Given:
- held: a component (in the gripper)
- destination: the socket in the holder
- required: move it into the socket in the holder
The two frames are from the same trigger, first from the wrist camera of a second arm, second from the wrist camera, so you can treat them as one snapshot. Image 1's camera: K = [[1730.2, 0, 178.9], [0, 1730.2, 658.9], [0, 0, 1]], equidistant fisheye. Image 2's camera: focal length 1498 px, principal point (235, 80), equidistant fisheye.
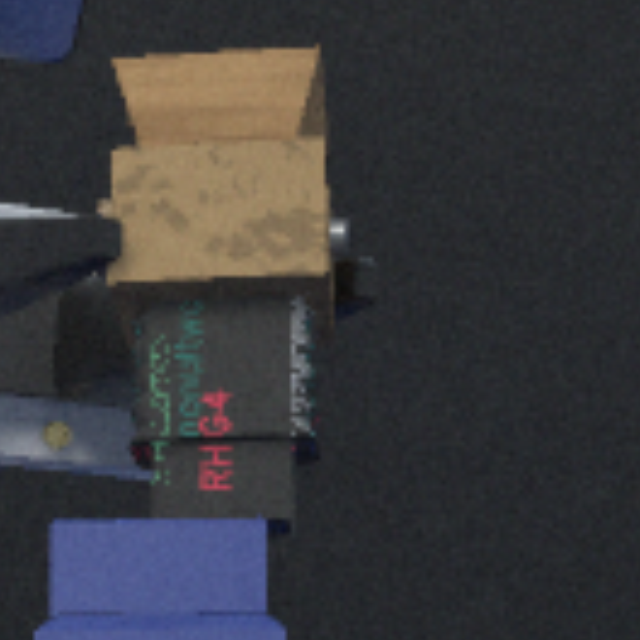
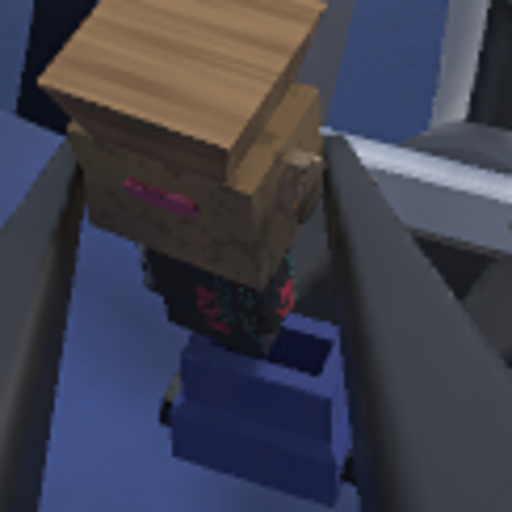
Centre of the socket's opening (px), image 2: (271, 343)
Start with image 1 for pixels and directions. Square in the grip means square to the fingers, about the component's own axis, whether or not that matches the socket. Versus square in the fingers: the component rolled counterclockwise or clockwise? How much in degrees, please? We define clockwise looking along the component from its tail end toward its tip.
29 degrees clockwise
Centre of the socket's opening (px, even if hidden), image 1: (160, 535)
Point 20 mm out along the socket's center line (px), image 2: (271, 237)
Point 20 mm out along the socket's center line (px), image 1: (158, 350)
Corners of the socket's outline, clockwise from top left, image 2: (226, 309), (335, 341), (319, 377), (207, 344)
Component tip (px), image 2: (225, 326)
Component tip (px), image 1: (224, 529)
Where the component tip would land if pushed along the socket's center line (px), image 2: (225, 329)
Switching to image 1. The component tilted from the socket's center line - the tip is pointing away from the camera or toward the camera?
Toward
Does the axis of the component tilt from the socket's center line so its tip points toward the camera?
Yes
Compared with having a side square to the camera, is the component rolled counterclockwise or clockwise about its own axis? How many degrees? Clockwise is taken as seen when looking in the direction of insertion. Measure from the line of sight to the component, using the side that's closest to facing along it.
6 degrees clockwise
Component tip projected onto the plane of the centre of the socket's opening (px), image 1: (224, 533)
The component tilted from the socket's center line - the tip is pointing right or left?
Left
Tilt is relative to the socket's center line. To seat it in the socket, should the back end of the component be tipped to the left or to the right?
left
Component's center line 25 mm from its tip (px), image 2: (207, 204)
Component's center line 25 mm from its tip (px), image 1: (225, 311)
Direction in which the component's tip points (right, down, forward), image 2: [0.08, 0.69, 0.72]
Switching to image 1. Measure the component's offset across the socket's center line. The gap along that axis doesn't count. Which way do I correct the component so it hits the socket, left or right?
left
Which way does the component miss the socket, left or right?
right
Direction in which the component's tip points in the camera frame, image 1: [-0.01, 0.95, -0.30]
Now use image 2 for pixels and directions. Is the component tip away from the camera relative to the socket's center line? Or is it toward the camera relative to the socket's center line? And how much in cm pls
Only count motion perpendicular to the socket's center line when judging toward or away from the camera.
0.24 cm away
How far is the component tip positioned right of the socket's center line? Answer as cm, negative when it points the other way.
-0.60
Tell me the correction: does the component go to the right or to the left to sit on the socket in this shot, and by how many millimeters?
To the right, 6.0 millimeters
